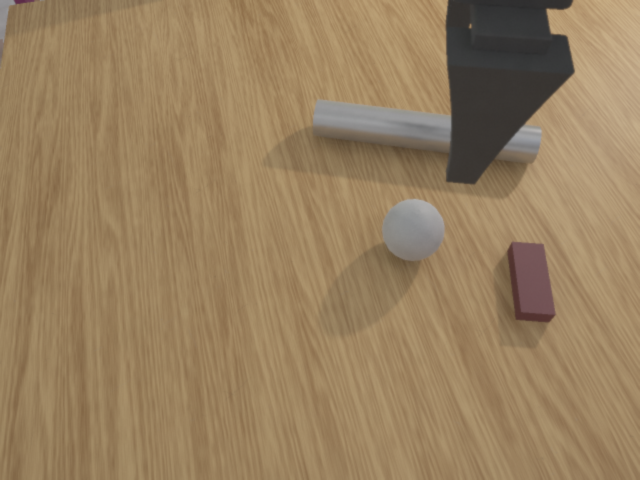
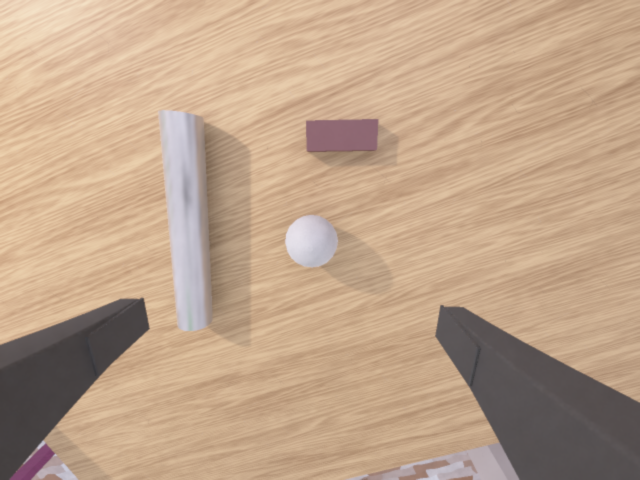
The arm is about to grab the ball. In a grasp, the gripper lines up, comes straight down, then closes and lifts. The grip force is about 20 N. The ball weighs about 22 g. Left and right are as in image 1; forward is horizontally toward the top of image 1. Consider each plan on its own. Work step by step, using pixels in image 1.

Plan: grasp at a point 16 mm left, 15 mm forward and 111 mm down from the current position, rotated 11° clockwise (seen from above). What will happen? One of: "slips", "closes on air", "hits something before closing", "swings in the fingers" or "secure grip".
Open fingertips: (378, 267) and (414, 155)
Their height above the table: 26 mm
Way in: clear.
The fingers overlap it by 14 mm from their tips.
They meet a corner or a slope.
That's too steep for friction to hold.
Answer: slips

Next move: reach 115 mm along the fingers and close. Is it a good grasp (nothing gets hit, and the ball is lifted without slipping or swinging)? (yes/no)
Open fingertips: (420, 293) and (424, 171)
Their height above the table: 22 mm
Way in: clear.
The fingers overlap it by 19 mm from their tips.
Width at the pads: 41 mm
Once gripped, the pads press on it about 10° from head-on.
Weight: about 22 g
Center of mass: (413, 230), 6 mm horizontally from the middle of where it's gripped
The pads can hold that.
Answer: yes

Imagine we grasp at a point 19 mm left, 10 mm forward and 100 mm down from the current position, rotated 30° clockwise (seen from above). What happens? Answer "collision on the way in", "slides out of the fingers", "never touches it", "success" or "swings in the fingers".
Open fingertips: (351, 254) and (434, 156)
Their height above the table: 37 mm
Way in: clear.
The fingers overlap it by 1 mm from their tips.
They meet a corner or a slope.
That's too steep for friction to hold.
Answer: slides out of the fingers

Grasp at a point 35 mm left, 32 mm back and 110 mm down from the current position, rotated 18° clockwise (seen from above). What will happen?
Open fingertips: (340, 332) and (401, 208)
Their height above the table: 27 mm
Way in: a finger hits the ball at (412, 201).
Answer: A finger hits the ball on the way in.

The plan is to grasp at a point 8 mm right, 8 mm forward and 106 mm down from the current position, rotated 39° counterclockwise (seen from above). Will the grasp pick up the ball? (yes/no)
Open fingertips: (391, 162) and (485, 265)
Their height above the table: 31 mm
Way in: clear.
The fingers overlap it by 8 mm from their tips.
They meet a corner or a slope.
That's too steep for friction to hold.
Answer: no
